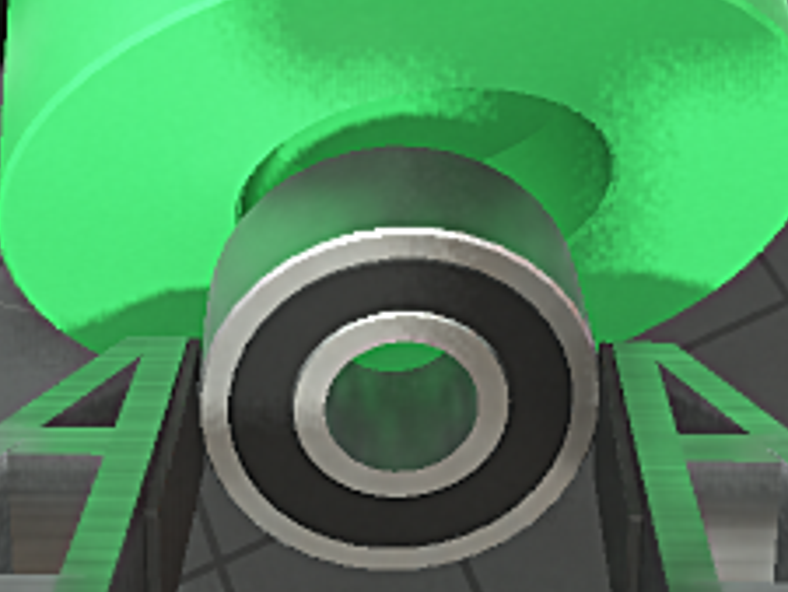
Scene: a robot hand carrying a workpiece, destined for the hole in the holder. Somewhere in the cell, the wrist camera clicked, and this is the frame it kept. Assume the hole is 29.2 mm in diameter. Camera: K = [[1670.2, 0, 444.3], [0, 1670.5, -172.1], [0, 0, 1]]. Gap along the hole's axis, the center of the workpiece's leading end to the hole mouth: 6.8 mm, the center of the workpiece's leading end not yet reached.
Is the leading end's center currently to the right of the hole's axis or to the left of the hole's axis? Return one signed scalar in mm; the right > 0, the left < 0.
-4

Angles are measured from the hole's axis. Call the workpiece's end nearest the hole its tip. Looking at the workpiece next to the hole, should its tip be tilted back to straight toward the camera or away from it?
Its tip should be tilted back toward the camera.

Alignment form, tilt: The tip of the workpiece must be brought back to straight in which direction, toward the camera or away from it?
The tip must be brought back 28° toward the camera.

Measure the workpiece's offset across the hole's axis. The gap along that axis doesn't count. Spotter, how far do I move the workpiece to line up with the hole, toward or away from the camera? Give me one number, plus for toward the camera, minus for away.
+4 mm

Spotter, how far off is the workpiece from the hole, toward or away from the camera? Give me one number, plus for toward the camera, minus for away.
-4 mm

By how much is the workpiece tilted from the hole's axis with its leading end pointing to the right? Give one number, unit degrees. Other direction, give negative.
+1

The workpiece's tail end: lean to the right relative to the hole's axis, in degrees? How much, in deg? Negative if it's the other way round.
-1
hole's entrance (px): (429, 202)
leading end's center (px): (394, 311)
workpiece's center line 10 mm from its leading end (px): (400, 393)
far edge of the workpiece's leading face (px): (414, 464)
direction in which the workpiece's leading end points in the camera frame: [-0.07, -0.31, 0.95]
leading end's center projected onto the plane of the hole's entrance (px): (384, 233)
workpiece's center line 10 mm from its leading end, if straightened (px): (410, 437)
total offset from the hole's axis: 5 mm
